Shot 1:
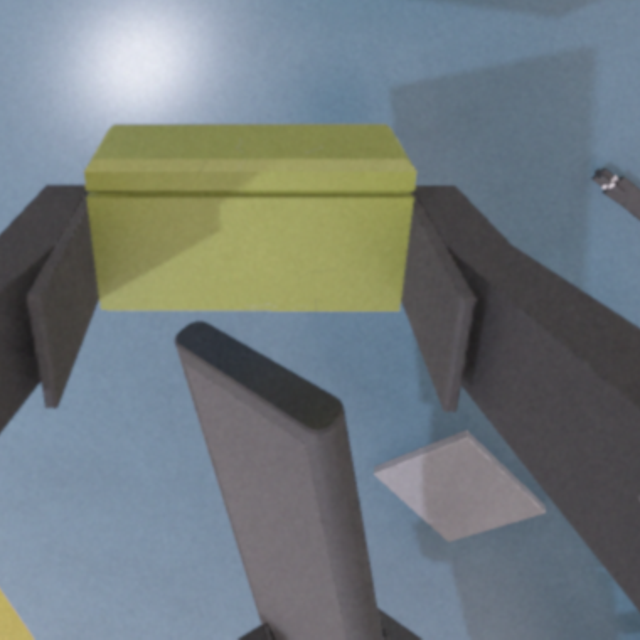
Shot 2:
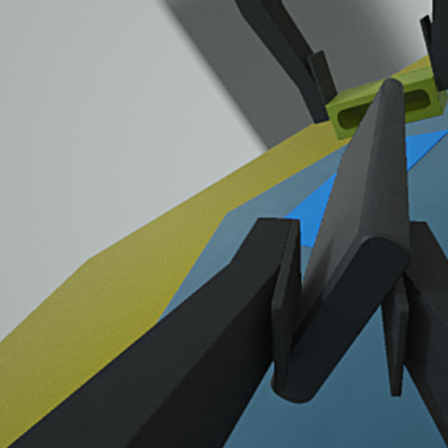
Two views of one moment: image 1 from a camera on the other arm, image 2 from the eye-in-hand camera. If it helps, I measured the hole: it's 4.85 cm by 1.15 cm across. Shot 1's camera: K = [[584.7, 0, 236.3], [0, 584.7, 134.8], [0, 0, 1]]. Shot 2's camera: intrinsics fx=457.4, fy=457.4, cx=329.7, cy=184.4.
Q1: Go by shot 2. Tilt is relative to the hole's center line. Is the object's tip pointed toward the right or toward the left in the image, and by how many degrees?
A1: Toward the left, 10.1°
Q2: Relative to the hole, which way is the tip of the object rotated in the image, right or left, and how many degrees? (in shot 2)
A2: Left, 10.1 degrees
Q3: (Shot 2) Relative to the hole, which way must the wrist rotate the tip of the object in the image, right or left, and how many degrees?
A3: Right, 10.1 degrees
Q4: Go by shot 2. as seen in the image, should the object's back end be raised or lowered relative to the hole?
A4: it should be lowered.
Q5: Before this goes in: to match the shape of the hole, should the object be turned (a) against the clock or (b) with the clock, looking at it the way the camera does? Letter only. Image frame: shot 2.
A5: b
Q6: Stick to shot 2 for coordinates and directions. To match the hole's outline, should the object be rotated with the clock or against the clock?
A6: with
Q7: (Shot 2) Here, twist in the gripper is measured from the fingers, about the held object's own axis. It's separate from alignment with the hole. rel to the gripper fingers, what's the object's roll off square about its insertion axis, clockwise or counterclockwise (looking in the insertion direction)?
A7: clockwise
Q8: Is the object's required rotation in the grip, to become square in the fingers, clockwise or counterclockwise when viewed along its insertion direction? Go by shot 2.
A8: Counterclockwise
